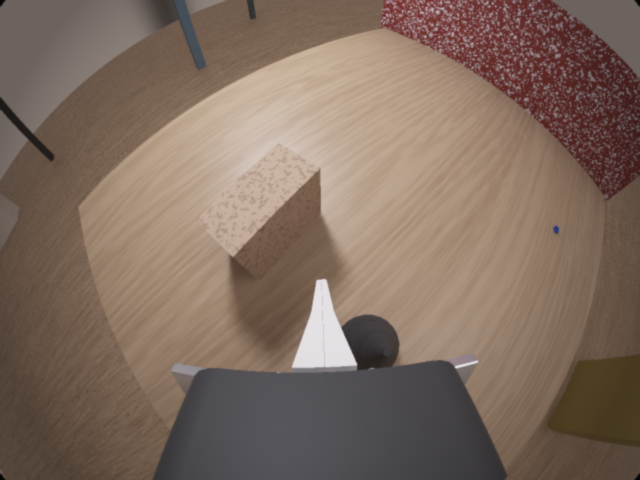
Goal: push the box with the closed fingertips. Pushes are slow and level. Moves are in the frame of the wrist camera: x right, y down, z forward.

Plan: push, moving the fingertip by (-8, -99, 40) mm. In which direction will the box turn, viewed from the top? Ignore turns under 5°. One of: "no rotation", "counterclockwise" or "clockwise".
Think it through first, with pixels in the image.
The push goes from (321, 286) to (312, 160).
In the image, it goes mostly up.
The center of mass is at (267, 215). Projected to the push's height, it's at (263, 207).
The push's line passes right of the center of mass.
Pushing up, right of the center of mass, turns it counterclockwise.
Answer: counterclockwise

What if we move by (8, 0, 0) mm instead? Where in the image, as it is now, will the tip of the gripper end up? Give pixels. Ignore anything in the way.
(333, 286)

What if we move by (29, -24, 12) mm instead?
(361, 249)
